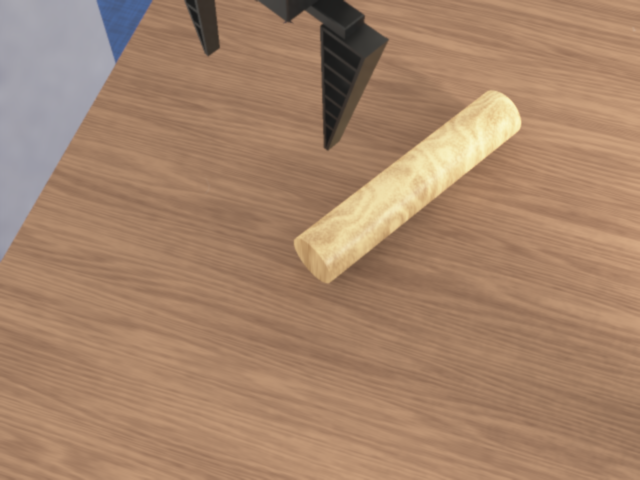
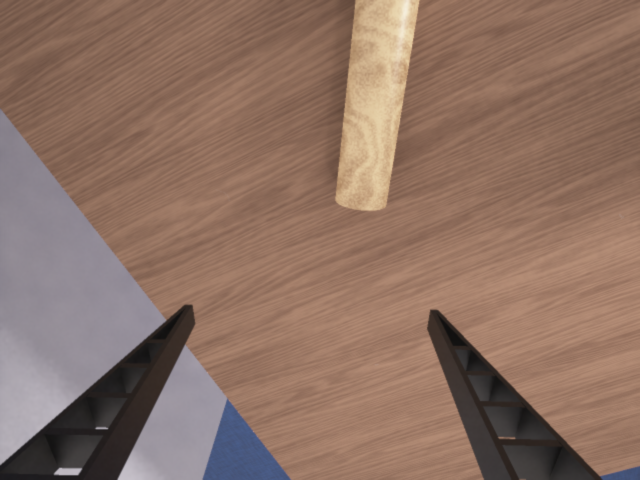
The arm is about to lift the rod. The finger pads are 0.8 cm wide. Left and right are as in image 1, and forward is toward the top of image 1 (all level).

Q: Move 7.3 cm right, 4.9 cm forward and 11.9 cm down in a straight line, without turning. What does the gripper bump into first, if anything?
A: Nothing
